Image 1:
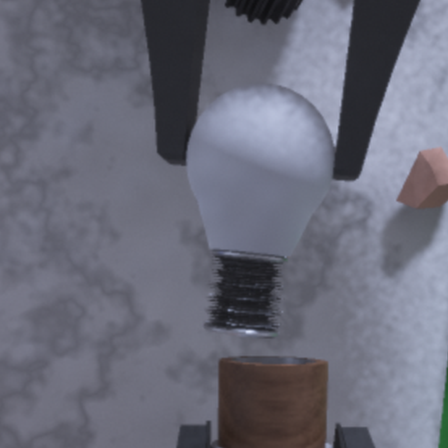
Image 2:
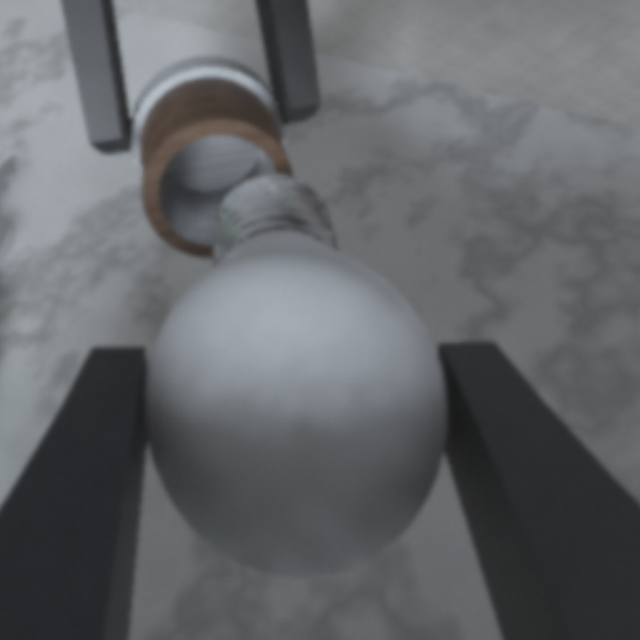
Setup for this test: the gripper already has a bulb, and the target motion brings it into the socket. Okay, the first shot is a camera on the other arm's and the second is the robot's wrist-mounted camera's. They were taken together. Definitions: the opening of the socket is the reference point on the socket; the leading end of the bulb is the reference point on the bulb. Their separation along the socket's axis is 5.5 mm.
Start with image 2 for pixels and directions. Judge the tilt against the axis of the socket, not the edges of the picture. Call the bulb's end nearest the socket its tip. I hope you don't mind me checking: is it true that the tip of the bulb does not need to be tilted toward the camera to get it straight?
No
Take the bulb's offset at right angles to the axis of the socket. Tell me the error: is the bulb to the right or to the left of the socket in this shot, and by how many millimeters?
To the right, 6.3 millimeters
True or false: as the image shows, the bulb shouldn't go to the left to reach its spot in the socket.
False
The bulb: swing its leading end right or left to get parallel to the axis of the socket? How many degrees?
Left, 5°
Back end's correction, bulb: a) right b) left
a
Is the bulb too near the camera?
No
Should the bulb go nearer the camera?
Yes
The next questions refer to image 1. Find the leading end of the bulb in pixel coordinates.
(241, 333)
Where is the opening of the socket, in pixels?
(273, 360)
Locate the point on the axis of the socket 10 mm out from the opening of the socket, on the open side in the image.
(274, 312)
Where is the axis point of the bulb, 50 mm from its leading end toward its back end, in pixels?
(268, 93)
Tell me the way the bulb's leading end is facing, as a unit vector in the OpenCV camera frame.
[-0.11, 0.99, 0.11]
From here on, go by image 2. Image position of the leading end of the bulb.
(271, 224)
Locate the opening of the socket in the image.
(218, 191)
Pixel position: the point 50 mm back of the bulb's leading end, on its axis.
(307, 508)
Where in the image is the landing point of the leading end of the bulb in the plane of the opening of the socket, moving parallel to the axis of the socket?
(266, 206)
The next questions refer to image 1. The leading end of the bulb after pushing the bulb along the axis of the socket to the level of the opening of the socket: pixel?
(240, 358)
